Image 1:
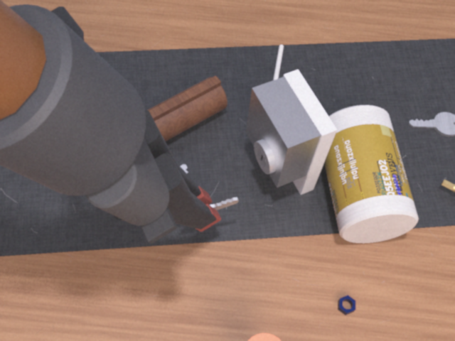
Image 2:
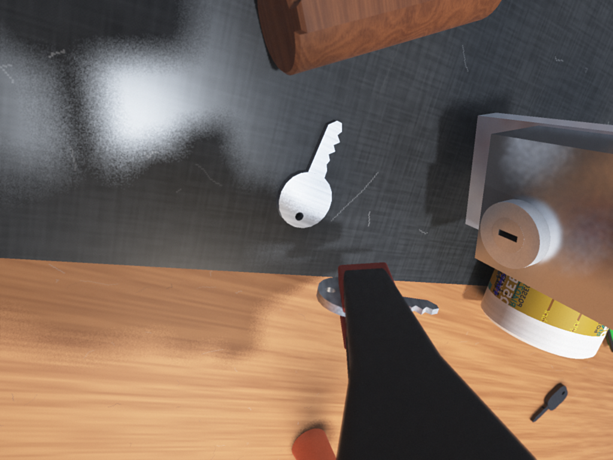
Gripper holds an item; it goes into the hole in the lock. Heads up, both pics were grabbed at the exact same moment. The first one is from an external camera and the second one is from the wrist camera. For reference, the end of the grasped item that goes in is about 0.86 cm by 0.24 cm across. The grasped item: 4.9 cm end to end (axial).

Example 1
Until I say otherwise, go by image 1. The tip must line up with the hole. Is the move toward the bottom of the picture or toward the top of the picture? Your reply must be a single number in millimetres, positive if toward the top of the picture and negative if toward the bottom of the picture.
23.0

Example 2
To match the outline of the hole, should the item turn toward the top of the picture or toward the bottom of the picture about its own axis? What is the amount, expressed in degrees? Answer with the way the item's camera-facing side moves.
down, 1°

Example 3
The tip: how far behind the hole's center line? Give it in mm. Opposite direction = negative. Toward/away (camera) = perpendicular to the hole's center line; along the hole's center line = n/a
-9.4

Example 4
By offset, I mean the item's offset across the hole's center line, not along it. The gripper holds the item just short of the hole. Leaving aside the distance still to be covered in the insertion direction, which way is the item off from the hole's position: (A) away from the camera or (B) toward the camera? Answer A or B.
B

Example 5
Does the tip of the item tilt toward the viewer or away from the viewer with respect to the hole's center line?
toward

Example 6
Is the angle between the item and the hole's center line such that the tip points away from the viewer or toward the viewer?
toward

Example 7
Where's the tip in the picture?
(237, 199)

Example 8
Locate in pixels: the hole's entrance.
(261, 158)

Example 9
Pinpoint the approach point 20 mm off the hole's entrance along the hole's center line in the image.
(239, 166)

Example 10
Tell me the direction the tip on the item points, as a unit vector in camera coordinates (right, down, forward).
[0.92, -0.32, -0.23]

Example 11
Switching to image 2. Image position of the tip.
(437, 309)

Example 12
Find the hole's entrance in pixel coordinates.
(507, 235)

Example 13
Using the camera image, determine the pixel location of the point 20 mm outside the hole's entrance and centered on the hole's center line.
(469, 247)

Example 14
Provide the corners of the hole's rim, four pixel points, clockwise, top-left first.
(499, 228), (517, 236), (516, 242), (498, 234)

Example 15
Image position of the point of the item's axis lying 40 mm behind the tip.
(339, 295)

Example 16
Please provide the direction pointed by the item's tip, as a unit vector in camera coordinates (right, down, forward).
[0.99, 0.15, 0.05]

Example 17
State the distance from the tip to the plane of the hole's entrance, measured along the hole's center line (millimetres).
33.0 mm

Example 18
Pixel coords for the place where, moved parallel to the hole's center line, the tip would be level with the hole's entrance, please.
(497, 287)

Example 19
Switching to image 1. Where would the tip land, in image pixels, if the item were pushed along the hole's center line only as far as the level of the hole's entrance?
(275, 183)
